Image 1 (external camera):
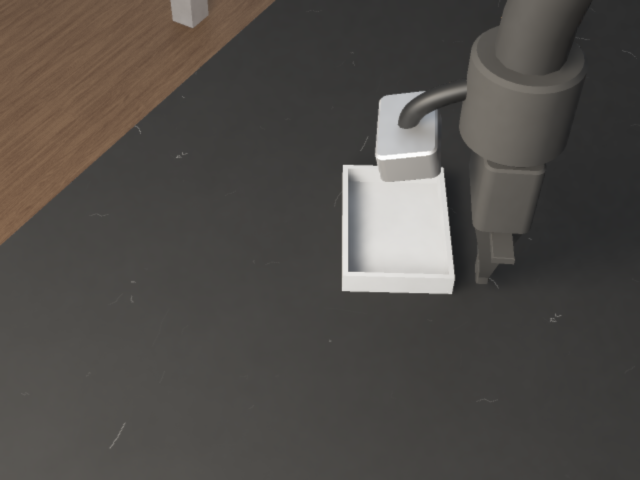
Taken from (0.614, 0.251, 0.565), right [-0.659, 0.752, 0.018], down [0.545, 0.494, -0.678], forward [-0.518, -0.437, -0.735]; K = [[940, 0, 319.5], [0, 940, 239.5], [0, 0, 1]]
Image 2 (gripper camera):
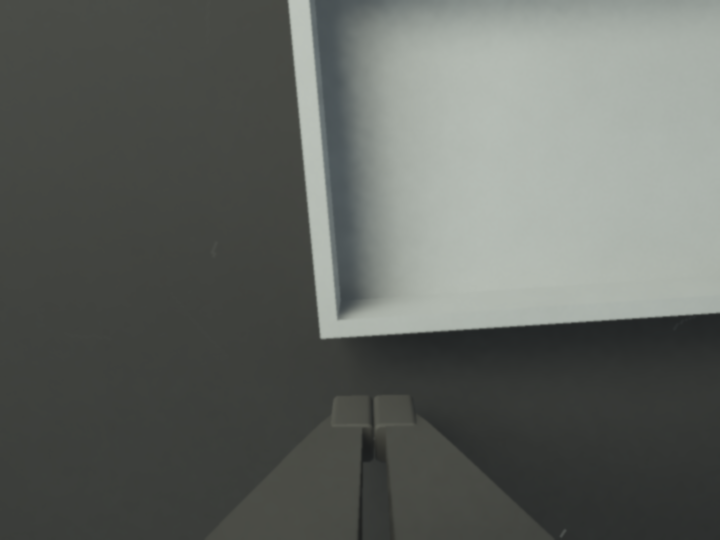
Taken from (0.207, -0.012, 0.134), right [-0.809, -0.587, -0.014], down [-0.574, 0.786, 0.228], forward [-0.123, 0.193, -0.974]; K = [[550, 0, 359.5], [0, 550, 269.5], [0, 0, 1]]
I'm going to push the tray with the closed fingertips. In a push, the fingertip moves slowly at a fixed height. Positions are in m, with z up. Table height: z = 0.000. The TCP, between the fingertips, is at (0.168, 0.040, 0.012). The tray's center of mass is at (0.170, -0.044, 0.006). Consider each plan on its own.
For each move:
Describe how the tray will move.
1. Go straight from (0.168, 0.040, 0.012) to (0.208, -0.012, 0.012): It slides, and turns clockwise by about 30° (seen from above).
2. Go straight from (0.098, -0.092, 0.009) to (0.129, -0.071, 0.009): It slides along with almost no turn.
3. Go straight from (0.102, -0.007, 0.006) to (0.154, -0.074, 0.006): It slides, and turns counterclockwise by about 35° (seen from above).
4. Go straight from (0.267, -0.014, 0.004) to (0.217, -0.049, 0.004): It slides, and turns clockwise by about 15° (seen from above).
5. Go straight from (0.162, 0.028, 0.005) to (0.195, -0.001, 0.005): It slides, and turns clockwise by about 20° (seen from above).
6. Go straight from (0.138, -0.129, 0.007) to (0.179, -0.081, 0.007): It slides, and turns counterclockwise by about 20° (seen from above).
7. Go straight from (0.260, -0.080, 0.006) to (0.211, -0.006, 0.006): It slides, and turns counterclockwise by about 30° (seen from above).
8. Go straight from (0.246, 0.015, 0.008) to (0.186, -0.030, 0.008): It slides along with almost no turn.
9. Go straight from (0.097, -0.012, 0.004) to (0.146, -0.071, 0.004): It slides, and turns counterclockwise by about 30° (seen from above).
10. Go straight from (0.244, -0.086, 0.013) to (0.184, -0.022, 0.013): It slides, and turns counterclockwise by about 25° (seen from above).
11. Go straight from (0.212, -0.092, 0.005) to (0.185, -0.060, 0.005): It slides along with almost no turn.
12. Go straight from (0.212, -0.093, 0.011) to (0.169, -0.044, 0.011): It slides along with almost no turn.
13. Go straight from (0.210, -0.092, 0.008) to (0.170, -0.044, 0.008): It slides along with almost no turn.
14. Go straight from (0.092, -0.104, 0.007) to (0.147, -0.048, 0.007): It slides, and turns clockwise by about 10° (seen from above).
